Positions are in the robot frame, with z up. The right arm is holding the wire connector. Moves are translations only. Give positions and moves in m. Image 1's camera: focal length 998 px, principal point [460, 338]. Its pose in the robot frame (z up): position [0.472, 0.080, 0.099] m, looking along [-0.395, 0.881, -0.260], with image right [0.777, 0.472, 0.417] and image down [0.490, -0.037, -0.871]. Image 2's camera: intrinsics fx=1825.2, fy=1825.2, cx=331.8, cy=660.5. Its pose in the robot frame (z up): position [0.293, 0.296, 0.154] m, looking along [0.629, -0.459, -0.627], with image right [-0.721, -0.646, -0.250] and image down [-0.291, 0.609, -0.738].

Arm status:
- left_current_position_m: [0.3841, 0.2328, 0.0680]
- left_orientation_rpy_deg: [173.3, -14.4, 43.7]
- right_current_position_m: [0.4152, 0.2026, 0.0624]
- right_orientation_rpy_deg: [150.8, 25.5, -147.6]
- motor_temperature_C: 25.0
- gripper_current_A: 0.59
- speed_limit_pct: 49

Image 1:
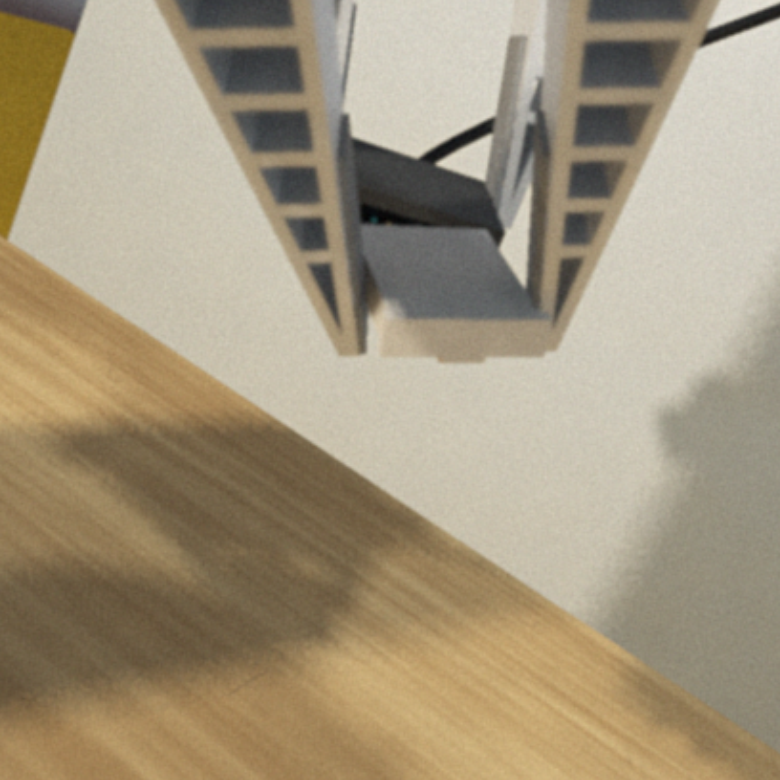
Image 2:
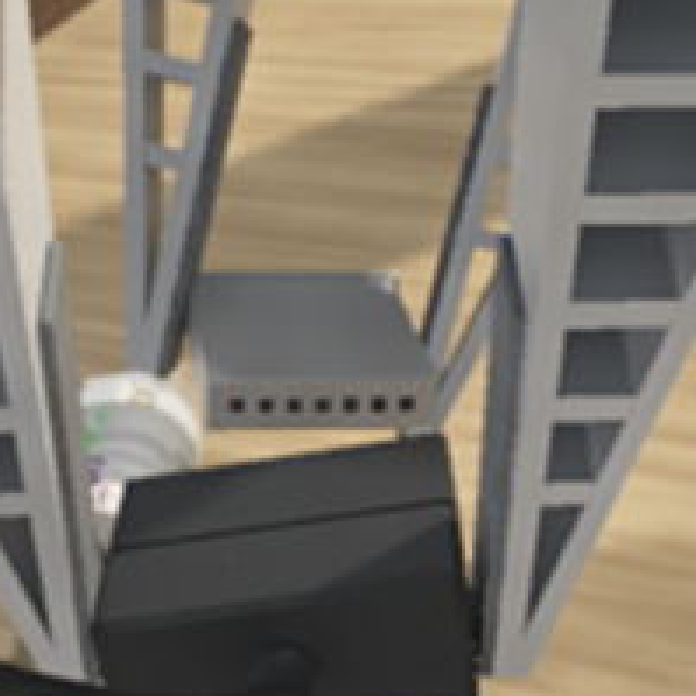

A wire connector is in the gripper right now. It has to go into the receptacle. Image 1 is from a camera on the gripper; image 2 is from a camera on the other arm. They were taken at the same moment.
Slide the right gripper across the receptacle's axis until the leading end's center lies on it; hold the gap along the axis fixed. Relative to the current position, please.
[0.0019, 0.0025, -0.0037]
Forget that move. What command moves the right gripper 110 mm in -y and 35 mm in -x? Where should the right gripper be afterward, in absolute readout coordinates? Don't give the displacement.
[0.3802, 0.0926, 0.0624]
